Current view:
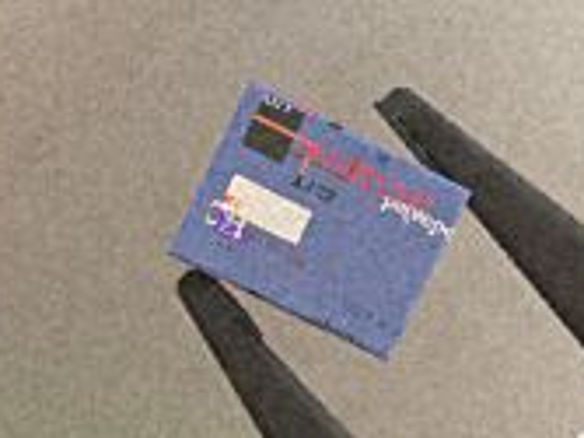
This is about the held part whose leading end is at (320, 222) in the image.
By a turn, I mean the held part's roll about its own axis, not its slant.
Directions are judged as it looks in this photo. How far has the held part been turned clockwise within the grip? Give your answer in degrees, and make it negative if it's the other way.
-23
